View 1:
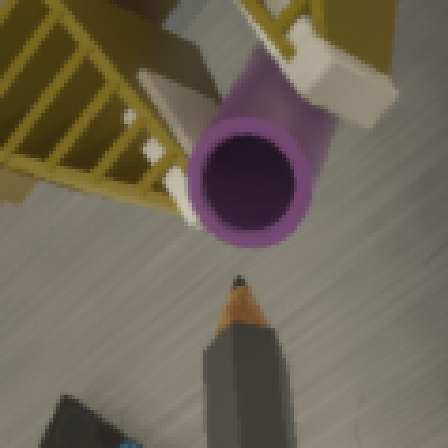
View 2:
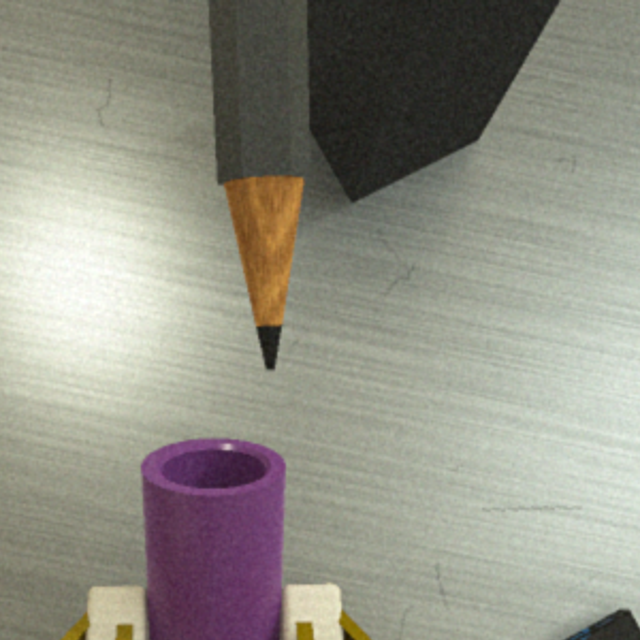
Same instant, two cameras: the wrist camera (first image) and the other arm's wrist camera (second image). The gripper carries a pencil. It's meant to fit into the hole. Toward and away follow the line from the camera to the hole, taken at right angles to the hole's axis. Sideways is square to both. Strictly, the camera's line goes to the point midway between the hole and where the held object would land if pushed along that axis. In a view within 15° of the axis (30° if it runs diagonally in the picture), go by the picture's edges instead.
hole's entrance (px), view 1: (248, 184)
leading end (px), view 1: (239, 279)
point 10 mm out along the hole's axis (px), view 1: (237, 208)
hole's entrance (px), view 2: (213, 464)
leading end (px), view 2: (270, 370)
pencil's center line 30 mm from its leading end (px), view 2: (261, 96)
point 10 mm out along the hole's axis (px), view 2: (212, 382)
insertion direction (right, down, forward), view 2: [0.00, 0.89, 0.45]
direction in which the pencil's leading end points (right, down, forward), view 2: [0.05, 0.97, 0.25]
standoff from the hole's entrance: 10 mm
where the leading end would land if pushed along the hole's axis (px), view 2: (268, 444)
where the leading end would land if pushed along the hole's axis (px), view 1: (249, 254)
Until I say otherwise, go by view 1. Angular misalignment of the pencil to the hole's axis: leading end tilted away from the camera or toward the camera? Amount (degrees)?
toward, 1°
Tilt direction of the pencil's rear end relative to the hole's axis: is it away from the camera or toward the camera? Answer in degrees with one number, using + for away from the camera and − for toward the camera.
1
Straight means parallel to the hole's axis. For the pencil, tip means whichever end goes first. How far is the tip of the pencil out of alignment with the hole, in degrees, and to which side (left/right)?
12 degrees, left
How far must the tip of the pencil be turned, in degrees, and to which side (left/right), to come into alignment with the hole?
12 degrees, right
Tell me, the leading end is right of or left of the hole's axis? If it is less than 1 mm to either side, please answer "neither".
right
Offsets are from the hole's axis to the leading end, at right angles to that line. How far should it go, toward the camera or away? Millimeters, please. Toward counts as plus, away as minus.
+9 mm
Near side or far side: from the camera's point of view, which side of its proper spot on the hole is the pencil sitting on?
Far side
